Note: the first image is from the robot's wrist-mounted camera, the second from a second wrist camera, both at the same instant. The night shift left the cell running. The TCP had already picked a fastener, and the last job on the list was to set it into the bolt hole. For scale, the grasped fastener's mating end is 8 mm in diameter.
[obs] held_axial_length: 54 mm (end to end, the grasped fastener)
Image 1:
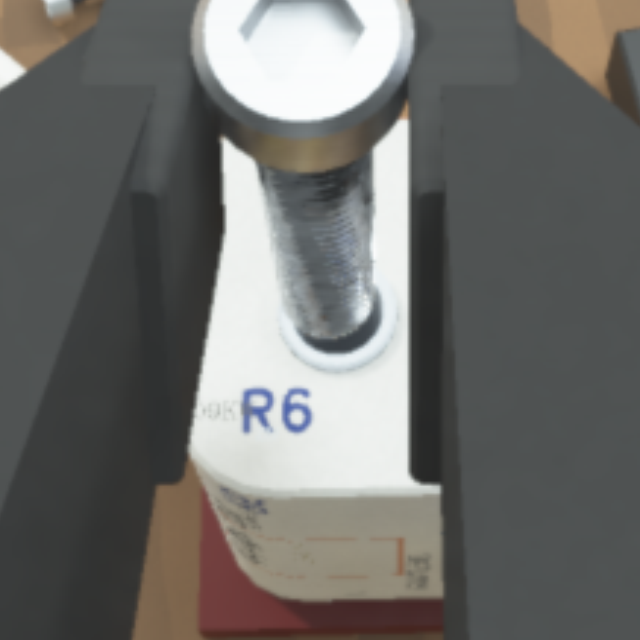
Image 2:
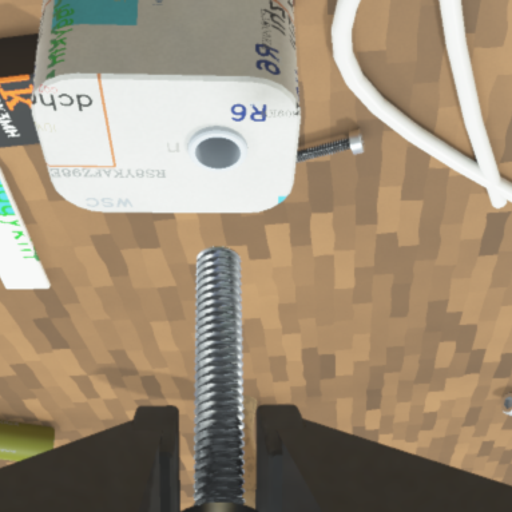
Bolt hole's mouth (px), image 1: (337, 310)
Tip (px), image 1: (327, 293)
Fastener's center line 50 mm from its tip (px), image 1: (304, 58)
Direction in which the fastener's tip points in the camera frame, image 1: [-0.01, 0.43, 0.90]
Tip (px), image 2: (218, 258)
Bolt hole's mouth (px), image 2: (217, 153)
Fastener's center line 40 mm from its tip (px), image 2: (219, 468)
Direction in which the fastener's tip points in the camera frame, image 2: [-0.04, -0.89, 0.46]
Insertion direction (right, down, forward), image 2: [-0.05, -0.91, 0.42]
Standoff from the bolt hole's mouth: 31.1 mm
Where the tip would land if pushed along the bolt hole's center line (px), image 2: (217, 123)
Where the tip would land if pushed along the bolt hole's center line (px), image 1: (338, 391)
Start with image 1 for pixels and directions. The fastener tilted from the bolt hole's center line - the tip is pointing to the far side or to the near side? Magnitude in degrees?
Far side, 2°
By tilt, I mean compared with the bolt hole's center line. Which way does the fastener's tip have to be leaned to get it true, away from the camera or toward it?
Toward
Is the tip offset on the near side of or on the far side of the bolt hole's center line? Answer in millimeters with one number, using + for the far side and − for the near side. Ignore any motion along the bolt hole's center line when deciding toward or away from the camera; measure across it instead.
-8.2
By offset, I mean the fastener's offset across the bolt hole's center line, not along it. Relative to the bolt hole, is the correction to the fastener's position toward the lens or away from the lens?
Away from the lens
